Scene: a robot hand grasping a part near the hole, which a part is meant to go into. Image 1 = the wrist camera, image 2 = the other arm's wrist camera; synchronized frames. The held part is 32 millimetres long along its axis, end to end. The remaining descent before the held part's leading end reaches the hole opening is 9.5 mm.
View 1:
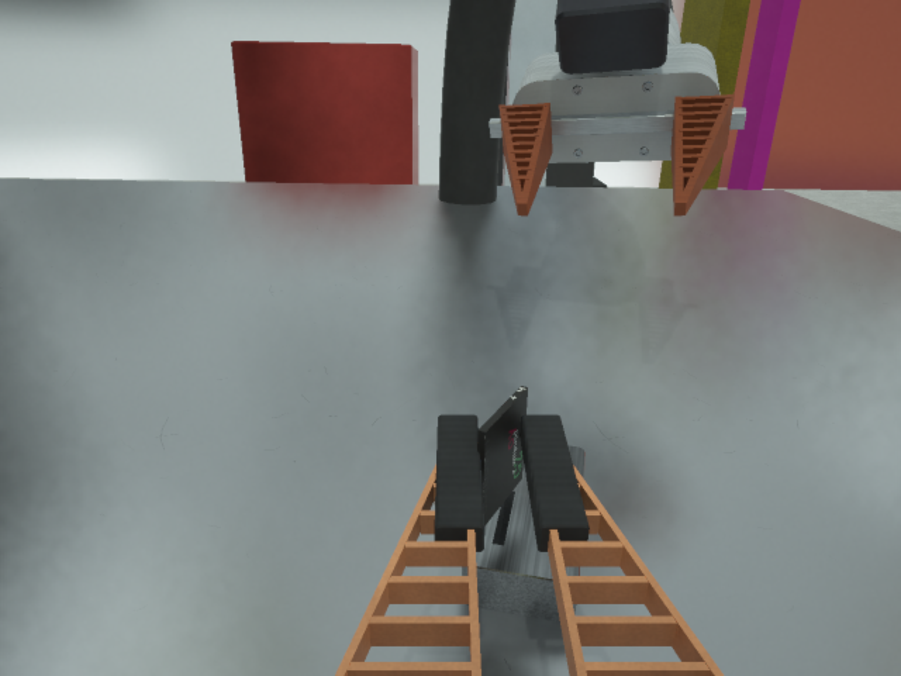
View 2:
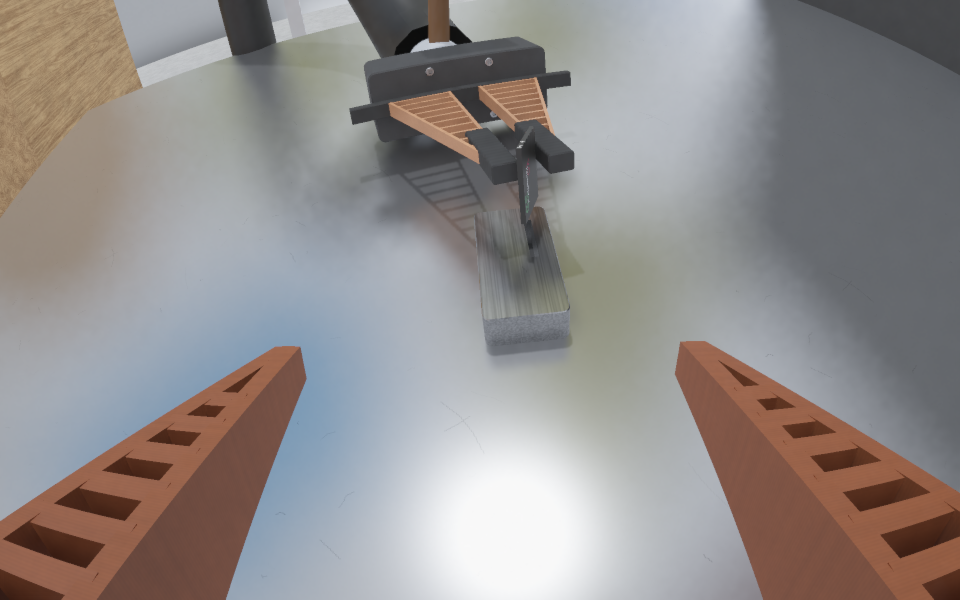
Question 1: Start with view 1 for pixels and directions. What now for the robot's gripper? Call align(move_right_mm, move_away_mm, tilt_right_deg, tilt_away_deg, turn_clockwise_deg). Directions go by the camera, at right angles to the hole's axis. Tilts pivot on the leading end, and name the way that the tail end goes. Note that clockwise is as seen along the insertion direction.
align(1.5, 6.1, 0, 5, -19)
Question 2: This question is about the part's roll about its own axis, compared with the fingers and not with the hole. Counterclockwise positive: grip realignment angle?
+32°
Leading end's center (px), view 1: (499, 502)
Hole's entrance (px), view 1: (504, 516)
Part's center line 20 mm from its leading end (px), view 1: (502, 444)
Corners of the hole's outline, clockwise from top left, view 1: (504, 490), (515, 491), (504, 545), (492, 543)
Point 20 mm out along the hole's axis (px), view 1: (507, 458)
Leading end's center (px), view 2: (530, 209)
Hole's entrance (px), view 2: (530, 237)
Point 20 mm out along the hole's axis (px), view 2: (528, 196)
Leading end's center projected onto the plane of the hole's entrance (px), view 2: (530, 228)
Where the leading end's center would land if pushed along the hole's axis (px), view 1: (498, 529)
